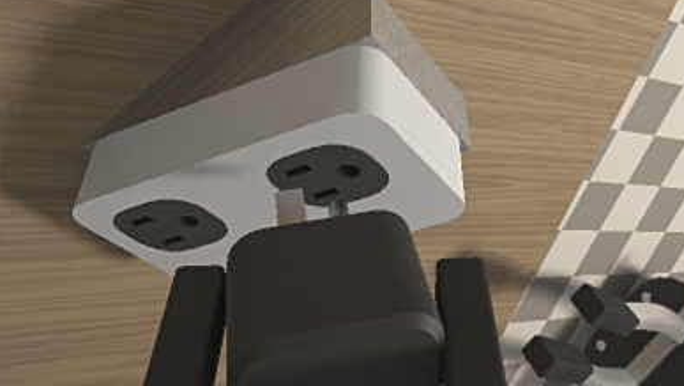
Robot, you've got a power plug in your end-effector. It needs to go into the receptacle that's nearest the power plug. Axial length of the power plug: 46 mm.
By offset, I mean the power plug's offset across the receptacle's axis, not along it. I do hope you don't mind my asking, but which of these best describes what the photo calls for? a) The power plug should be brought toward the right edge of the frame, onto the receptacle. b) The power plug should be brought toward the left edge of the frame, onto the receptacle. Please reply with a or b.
a
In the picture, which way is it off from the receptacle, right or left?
left
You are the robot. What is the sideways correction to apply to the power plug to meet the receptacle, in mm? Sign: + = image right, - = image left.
+3 mm
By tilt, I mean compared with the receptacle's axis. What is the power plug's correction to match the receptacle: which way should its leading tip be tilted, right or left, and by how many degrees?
Right, 10 degrees
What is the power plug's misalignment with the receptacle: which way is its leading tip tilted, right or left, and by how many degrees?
Left, 10 degrees
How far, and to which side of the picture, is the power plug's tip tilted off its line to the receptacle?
10° to the left
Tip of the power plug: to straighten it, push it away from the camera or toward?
Toward
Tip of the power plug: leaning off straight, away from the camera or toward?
Away
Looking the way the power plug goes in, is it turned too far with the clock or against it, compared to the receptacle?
With it
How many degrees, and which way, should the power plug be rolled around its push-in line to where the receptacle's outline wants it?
31° counterclockwise.
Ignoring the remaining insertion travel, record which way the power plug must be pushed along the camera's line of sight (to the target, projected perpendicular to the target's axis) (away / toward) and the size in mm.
Away, 5 mm
